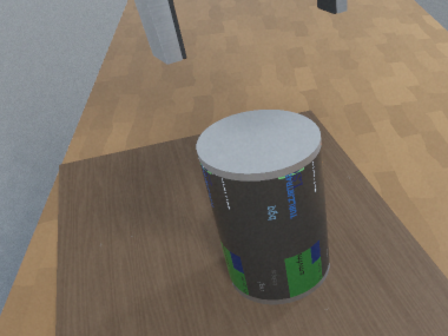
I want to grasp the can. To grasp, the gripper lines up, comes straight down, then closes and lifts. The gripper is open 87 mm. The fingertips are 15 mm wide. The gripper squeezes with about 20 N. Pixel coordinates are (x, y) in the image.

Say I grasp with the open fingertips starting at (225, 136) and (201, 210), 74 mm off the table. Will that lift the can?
No
